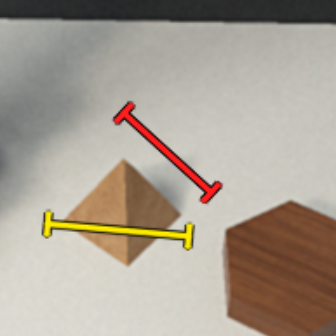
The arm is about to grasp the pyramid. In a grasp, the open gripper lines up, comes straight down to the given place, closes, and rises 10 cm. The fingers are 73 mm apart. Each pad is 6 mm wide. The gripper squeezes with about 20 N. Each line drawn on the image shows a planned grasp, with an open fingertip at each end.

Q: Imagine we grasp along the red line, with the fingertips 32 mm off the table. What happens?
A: The fingers miss it, and close on air.
